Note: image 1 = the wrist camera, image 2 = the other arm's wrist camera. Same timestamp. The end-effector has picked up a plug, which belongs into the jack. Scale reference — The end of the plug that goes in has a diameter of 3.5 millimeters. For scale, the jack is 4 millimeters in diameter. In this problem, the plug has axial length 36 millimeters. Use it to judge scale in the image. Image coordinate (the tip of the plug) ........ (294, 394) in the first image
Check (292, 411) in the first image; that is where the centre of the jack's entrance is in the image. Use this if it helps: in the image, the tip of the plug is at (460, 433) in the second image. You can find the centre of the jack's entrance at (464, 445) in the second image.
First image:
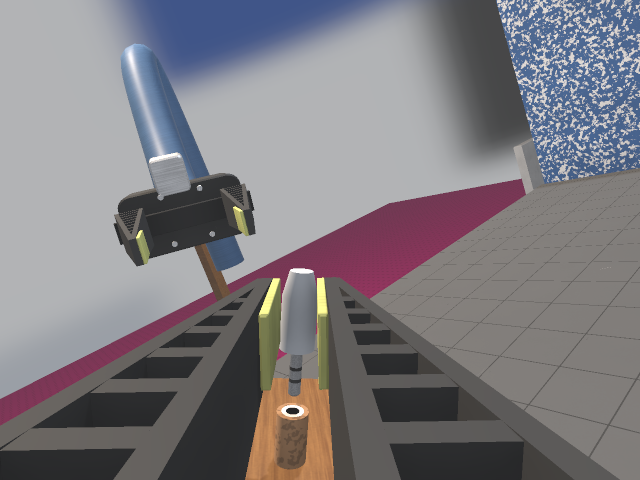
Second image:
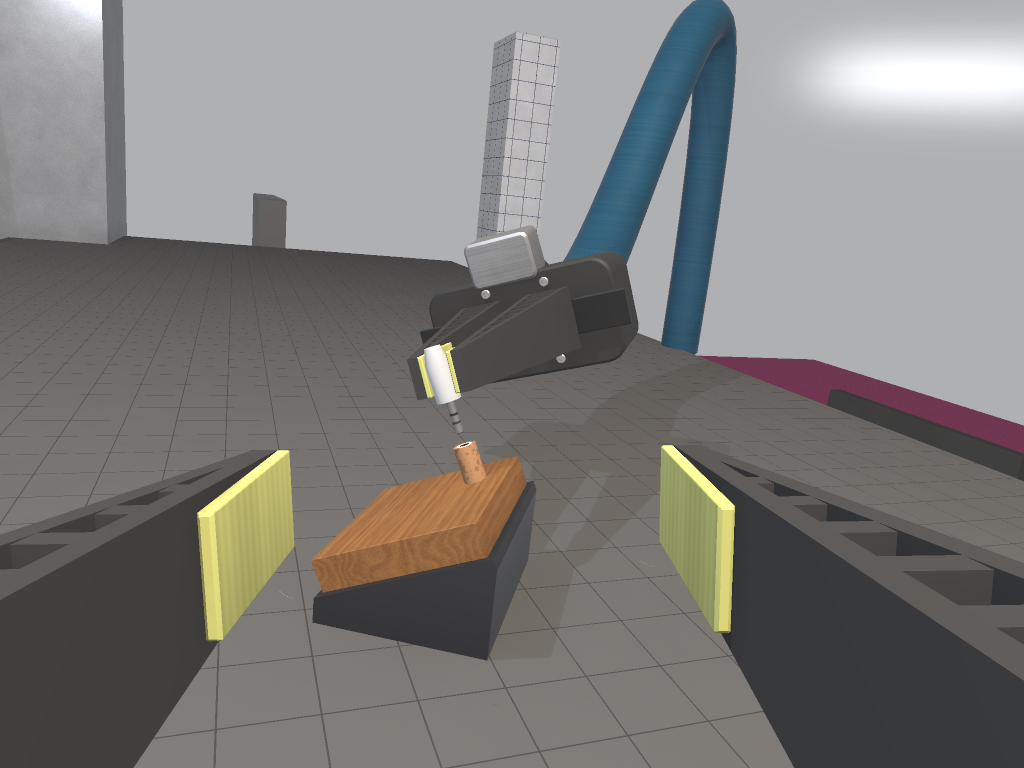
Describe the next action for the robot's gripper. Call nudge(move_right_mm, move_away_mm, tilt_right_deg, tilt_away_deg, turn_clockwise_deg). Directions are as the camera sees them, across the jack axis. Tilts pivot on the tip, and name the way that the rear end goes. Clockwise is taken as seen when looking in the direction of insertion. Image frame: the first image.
nudge(-0.1, 0.1, 0, 0, 0)
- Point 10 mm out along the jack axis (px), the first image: (294, 378)
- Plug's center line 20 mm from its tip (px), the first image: (298, 327)
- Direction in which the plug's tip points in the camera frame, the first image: [-0.07, 0.99, 0.14]
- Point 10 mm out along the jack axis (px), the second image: (456, 421)
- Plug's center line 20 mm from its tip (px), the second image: (444, 385)
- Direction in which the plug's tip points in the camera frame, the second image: [0.30, 0.94, 0.14]
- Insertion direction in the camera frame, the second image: [0.30, 0.94, 0.14]
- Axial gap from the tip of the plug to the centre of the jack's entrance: 5.1 mm
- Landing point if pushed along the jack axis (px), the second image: (464, 445)
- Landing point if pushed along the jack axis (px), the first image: (293, 411)
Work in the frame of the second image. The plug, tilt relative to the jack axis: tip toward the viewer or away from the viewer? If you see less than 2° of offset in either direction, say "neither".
neither
